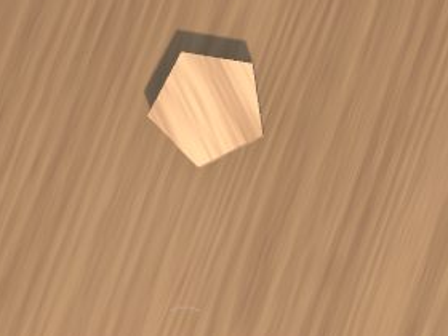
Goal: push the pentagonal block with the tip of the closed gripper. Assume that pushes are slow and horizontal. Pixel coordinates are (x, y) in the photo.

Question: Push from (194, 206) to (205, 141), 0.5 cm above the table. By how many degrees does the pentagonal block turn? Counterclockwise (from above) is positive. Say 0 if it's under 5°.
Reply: 0
